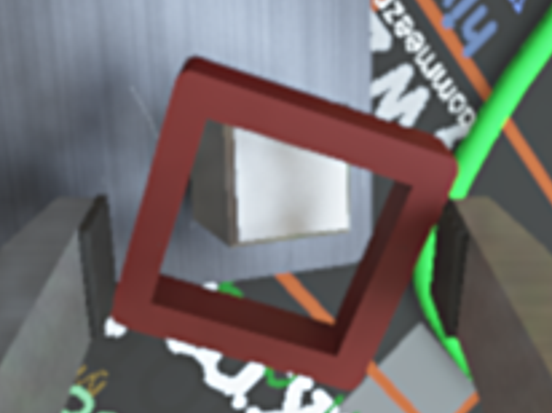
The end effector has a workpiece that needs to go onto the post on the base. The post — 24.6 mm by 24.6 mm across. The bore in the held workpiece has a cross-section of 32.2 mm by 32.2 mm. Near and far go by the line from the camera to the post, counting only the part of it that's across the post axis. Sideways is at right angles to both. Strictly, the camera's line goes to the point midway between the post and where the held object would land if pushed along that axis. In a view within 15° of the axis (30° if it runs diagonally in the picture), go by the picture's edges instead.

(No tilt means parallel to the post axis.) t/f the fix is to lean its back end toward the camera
false

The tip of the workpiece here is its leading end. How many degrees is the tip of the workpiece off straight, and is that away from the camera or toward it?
14°, away from the camera

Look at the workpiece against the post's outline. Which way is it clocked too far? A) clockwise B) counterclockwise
A

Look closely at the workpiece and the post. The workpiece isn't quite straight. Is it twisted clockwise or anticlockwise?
clockwise

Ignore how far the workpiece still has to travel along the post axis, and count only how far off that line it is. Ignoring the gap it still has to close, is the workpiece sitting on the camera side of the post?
Yes

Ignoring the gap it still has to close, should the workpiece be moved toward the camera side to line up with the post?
No

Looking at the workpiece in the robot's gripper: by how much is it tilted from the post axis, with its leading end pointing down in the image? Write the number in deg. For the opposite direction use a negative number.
-19

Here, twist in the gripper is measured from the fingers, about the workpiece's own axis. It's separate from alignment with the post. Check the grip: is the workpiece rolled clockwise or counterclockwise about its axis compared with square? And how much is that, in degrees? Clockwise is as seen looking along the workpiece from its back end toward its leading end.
19 degrees clockwise

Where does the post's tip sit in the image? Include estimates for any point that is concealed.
[293, 177]

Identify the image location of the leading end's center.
[276, 218]

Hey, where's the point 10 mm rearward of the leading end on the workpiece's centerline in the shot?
[276, 244]

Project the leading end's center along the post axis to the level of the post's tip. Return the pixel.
[252, 205]
